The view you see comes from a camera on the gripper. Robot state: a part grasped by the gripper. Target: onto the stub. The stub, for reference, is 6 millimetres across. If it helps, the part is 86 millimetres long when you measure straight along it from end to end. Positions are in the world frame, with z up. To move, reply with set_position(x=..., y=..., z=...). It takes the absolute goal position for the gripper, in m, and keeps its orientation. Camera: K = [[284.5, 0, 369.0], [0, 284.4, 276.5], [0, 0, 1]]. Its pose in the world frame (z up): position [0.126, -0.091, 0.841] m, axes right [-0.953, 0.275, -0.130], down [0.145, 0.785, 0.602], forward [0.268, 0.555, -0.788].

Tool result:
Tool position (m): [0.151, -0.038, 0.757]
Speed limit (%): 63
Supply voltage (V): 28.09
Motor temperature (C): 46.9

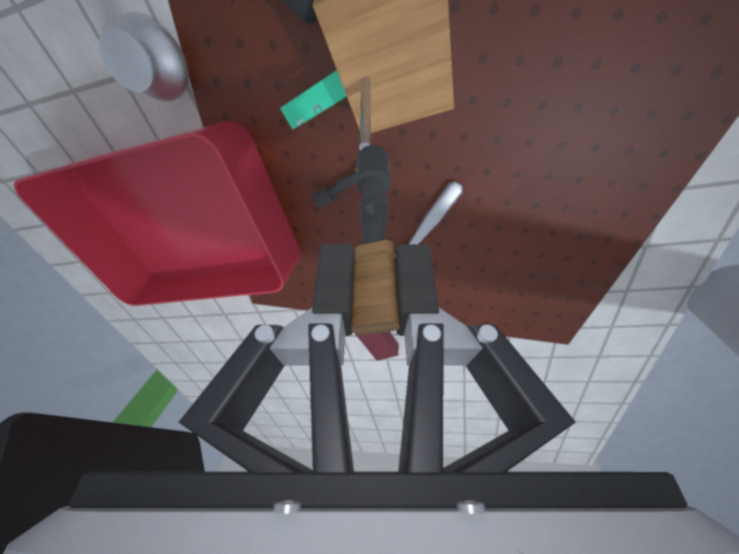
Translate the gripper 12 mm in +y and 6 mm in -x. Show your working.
Now at [0.151, -0.038, 0.757]
Move by [-0.006, 0.012, 0.000]
x: 0.151 - 0.006 = 0.145
y: -0.038 + 0.012 = -0.026
z: 0.757 + 0.000 = 0.757
Answer: set_position(x=0.145, y=-0.026, z=0.757)
